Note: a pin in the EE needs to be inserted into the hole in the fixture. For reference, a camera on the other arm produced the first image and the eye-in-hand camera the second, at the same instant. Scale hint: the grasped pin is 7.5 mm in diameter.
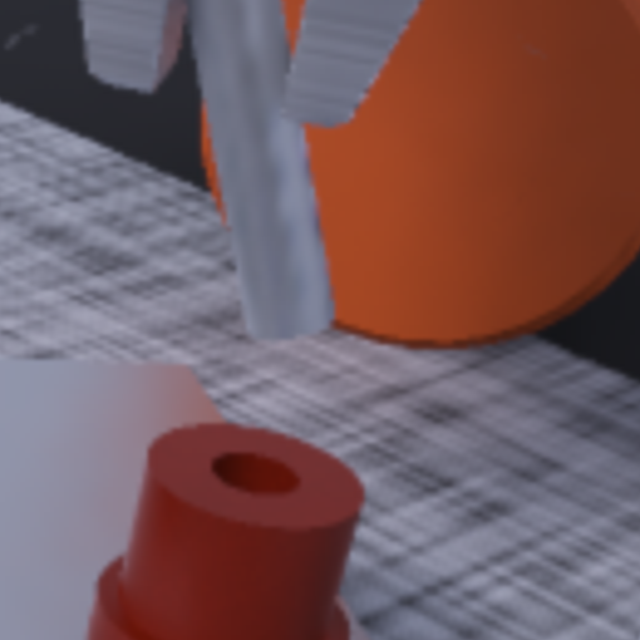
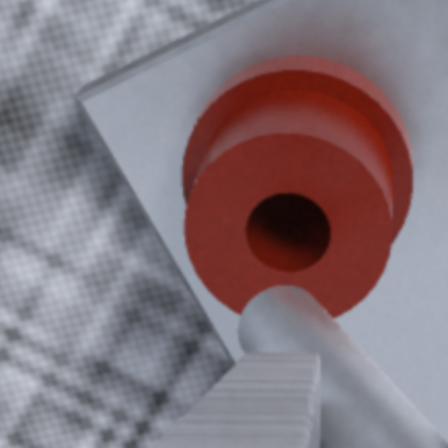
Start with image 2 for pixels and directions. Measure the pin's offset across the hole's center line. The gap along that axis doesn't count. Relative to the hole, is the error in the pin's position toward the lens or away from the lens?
Away from the lens

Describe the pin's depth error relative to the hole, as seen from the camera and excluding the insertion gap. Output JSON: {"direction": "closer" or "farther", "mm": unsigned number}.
{"direction": "farther", "mm": 3.4}

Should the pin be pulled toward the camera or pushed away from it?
pulled

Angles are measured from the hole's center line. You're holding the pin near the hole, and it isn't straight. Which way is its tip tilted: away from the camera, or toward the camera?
away

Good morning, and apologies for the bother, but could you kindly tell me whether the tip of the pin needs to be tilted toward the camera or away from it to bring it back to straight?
Toward

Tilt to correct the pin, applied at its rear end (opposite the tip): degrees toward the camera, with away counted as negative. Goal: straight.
-5.9°

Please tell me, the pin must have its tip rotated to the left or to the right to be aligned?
To the right.

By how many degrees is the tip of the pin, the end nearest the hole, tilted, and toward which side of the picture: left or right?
20.9° to the left

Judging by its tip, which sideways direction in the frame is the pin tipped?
Left

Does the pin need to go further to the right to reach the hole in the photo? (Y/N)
N

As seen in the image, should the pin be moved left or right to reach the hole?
Left

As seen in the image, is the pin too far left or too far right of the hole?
Too far right
